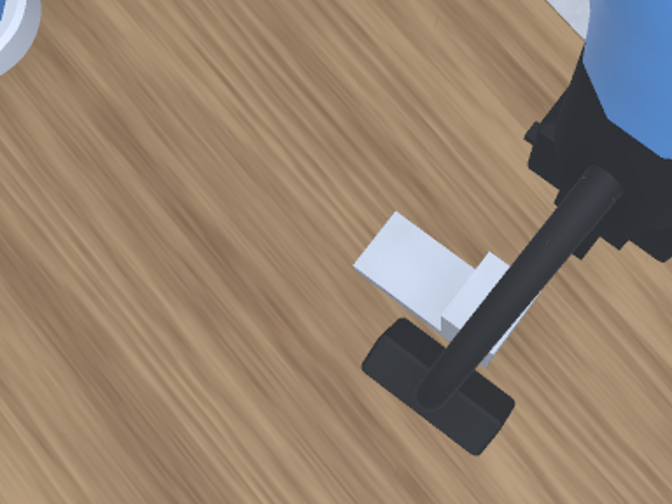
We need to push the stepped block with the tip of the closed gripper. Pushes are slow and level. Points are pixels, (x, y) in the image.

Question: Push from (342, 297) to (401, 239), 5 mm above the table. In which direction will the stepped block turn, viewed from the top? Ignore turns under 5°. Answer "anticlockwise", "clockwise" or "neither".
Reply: clockwise
